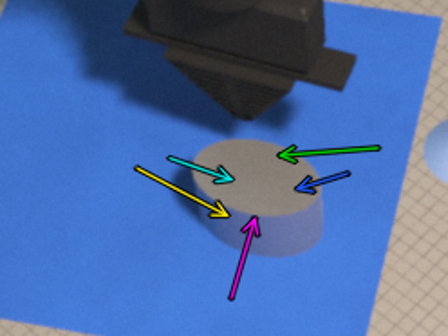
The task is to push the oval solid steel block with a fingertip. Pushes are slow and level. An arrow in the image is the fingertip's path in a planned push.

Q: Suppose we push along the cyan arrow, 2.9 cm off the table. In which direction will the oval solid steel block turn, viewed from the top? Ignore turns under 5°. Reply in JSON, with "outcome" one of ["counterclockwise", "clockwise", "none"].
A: {"outcome": "none"}
